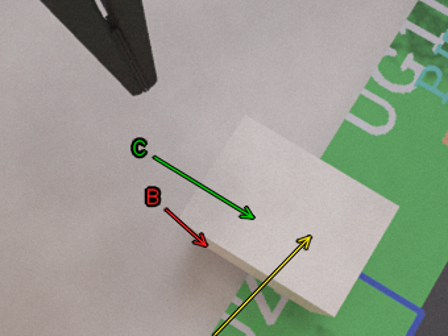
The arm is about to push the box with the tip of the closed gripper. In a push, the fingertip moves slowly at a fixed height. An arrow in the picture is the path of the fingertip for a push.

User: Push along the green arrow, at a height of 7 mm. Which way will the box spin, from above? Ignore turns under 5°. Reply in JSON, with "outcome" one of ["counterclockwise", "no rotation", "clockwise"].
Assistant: {"outcome": "no rotation"}

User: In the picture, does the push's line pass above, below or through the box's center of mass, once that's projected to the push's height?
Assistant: Through it

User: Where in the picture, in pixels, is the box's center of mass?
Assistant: (281, 224)

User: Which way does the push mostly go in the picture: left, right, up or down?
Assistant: right

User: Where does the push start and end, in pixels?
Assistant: From (154, 157) to (252, 217)
